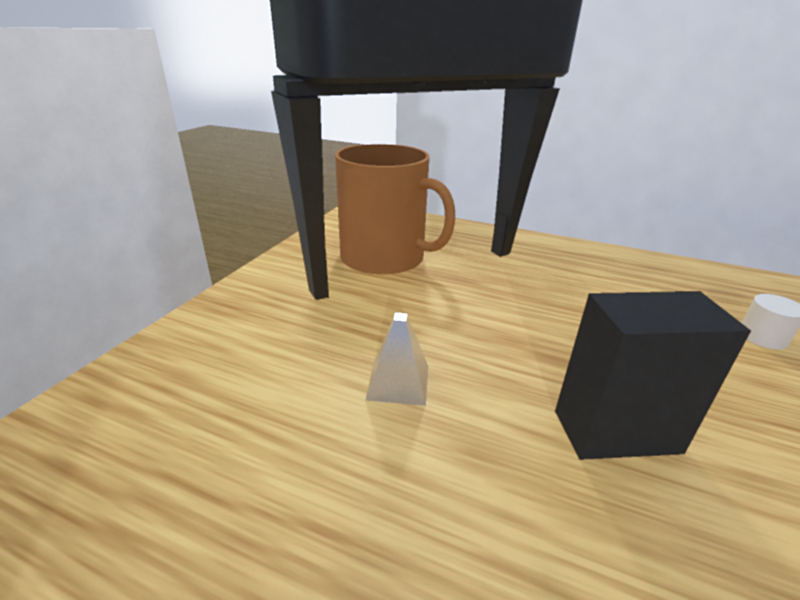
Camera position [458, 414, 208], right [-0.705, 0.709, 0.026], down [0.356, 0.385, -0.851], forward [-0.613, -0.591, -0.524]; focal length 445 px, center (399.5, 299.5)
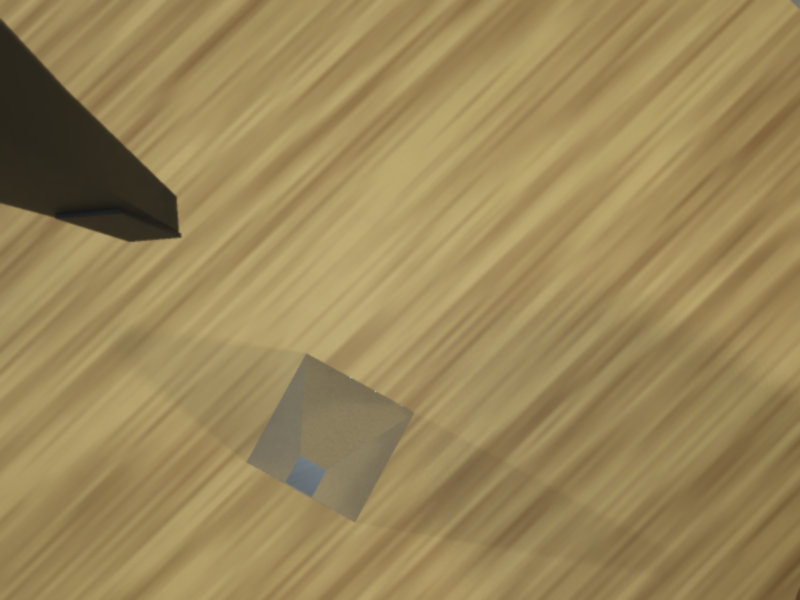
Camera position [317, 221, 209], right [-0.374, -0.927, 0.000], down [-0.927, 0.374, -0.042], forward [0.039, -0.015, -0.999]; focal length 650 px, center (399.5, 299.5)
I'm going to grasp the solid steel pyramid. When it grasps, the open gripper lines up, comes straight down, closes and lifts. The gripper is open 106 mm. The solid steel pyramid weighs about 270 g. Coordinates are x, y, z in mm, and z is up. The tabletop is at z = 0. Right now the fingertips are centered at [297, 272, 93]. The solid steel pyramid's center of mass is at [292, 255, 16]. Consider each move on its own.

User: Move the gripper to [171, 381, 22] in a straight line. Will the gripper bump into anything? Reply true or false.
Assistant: true

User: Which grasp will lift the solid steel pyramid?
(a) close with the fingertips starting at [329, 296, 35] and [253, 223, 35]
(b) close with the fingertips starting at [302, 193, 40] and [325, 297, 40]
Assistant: (a)

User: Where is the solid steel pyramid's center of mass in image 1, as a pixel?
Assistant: [398, 364]

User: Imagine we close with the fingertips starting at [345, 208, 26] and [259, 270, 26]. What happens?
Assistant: It's held firmly, and lifts cleanly.

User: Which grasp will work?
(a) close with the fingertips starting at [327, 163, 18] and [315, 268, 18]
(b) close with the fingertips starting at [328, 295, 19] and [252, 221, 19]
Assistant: (b)

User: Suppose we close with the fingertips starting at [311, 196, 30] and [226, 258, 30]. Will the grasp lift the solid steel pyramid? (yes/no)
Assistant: no

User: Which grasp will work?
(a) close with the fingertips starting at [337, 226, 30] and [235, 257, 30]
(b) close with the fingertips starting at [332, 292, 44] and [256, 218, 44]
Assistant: (b)

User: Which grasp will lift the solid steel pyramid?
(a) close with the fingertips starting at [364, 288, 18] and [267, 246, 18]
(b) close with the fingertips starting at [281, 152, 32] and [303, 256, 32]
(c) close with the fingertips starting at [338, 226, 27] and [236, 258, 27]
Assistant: (a)

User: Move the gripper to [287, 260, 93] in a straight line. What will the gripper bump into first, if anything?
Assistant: Nothing

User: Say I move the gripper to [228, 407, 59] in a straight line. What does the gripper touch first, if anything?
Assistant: The box

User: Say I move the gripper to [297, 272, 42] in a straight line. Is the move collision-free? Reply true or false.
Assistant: true
